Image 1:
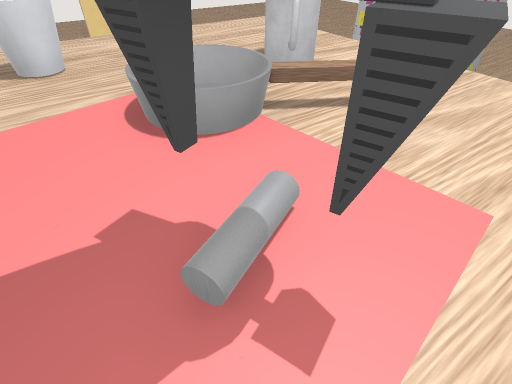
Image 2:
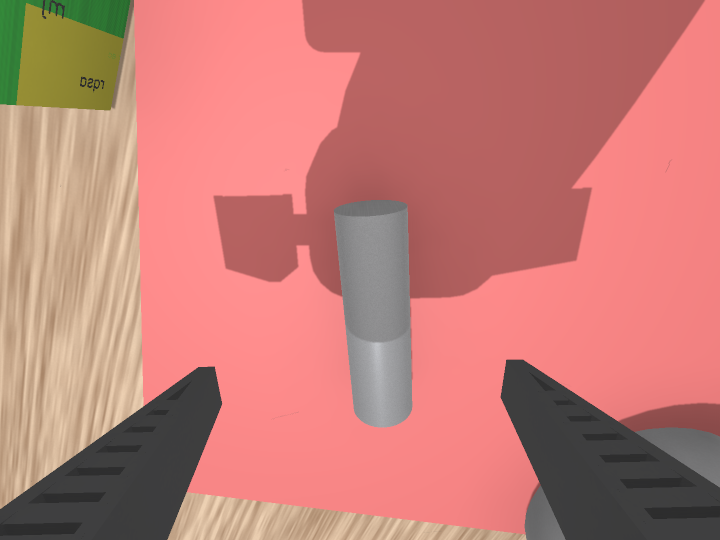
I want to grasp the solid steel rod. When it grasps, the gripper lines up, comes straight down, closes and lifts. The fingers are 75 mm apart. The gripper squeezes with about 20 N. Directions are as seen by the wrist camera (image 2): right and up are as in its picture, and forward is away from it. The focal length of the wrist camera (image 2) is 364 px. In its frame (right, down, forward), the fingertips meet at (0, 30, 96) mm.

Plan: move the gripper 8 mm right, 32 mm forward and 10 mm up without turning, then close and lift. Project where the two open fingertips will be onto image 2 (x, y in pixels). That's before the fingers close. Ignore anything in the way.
(277, 329) and (491, 324)

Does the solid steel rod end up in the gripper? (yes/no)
no

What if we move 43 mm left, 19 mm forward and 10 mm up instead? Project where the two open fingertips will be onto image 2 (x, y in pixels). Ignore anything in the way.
(106, 335) and (344, 330)

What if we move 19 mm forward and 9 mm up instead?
(242, 339) and (479, 333)

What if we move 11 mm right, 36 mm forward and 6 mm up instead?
(288, 338) and (495, 333)

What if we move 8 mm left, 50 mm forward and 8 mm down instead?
(247, 365) and (434, 361)
